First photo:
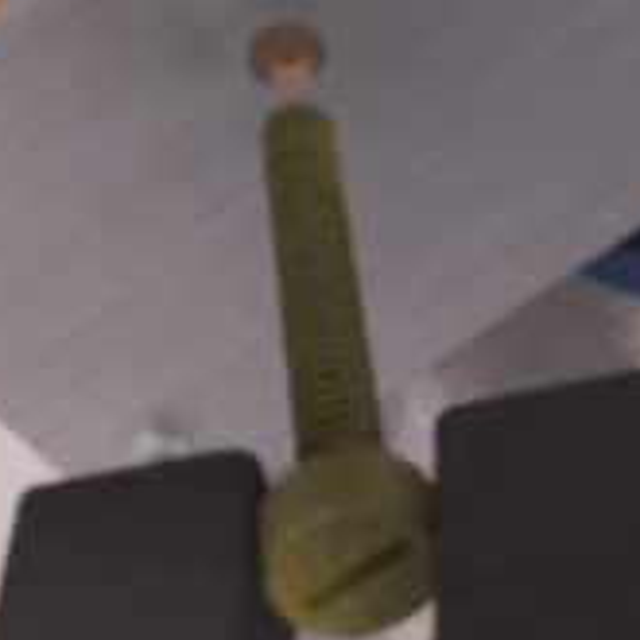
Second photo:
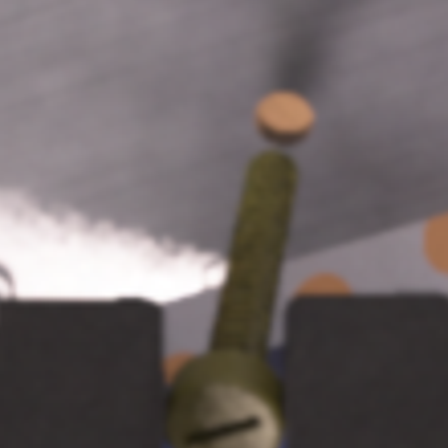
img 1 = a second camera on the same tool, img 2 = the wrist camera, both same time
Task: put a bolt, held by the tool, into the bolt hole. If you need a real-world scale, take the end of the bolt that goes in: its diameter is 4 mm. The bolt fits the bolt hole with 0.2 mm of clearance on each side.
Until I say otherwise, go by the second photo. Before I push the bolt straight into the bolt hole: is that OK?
Yes. It's lined up and straight, so slide it straight in.
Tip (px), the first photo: (297, 130)
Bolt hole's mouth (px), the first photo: (286, 55)
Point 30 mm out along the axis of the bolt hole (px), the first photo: (336, 413)
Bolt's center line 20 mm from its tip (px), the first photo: (330, 376)
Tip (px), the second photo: (273, 171)
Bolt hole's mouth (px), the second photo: (283, 120)
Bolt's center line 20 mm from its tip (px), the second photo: (243, 321)
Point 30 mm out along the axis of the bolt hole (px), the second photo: (238, 339)
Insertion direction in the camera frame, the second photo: [0.12, -0.59, 0.80]
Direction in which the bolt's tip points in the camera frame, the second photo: [0.12, -0.59, 0.80]
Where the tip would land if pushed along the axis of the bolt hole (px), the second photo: (283, 121)
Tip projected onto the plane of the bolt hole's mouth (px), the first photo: (286, 53)

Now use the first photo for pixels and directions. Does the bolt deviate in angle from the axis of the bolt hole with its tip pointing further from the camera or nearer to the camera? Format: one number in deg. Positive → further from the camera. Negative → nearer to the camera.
0
